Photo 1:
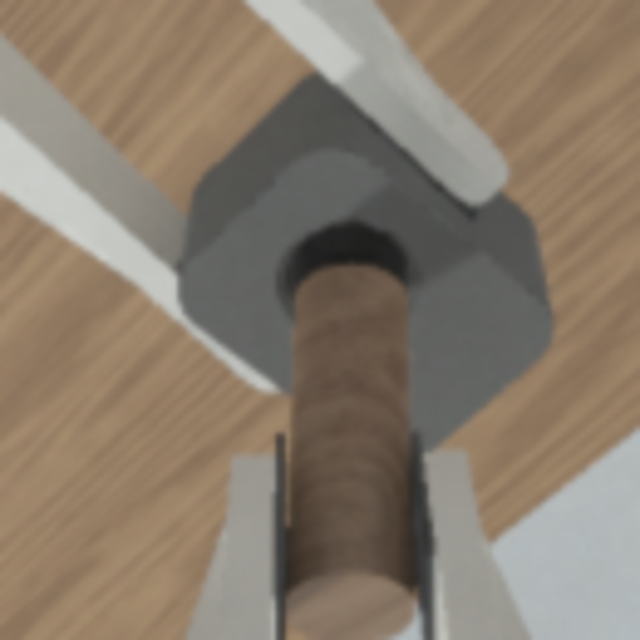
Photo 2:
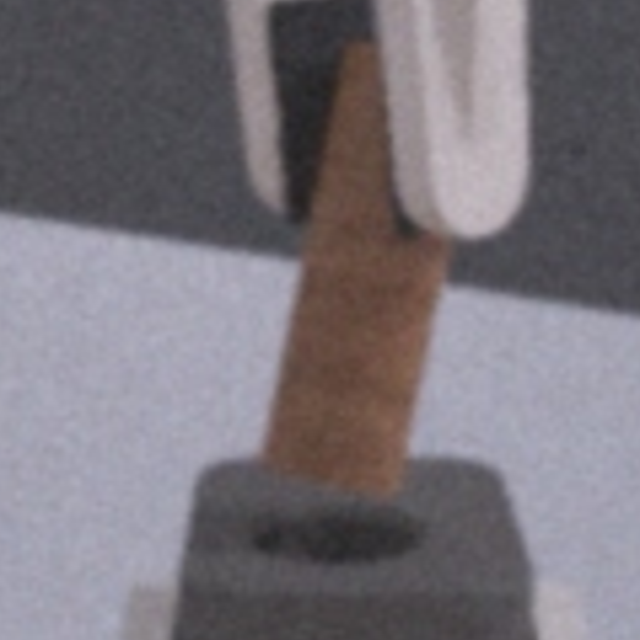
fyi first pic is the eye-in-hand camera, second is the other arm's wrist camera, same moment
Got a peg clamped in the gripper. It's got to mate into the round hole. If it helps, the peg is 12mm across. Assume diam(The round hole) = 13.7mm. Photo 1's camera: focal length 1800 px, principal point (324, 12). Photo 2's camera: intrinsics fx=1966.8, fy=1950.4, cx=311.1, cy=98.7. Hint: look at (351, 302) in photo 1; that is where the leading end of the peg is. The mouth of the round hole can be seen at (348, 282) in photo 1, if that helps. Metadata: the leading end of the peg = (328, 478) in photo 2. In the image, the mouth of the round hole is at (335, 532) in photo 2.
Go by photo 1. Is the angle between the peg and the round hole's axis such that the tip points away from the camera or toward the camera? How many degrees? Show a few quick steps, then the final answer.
Tip at (351, 302)
30 mm back along its center line: (350, 549)
If it were straight, that would be at (352, 485)
The difference has a component of 72.6 px away from the camera
At about 8.72 px/mm, that's 72.6 / 8.72 = 8.3 mm
Its back end leans asin(8.3 / 30) = 16° that way, so its tip points toward the camera
Answer: toward, 16°
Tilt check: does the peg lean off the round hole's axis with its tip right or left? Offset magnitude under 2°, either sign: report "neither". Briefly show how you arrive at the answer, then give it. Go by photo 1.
Tip at (351, 302)
30 mm back along its center line: (350, 549)
If it were straight, that would be at (352, 485)
The difference has a component of 2.3 px left
At about 10.88 px/mm, that's 2.3 / 10.88 = 0.2 mm
Its back end leans asin(0.2 / 30) = 0° that way
Answer: neither
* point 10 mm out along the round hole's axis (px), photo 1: (348, 334)
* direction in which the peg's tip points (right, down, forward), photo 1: [0.02, -0.64, 0.77]
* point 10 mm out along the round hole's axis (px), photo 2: (335, 416)
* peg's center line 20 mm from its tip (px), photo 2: (377, 244)
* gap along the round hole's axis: 4.7 mm
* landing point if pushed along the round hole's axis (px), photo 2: (328, 532)
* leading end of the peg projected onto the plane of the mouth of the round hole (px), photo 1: (351, 279)
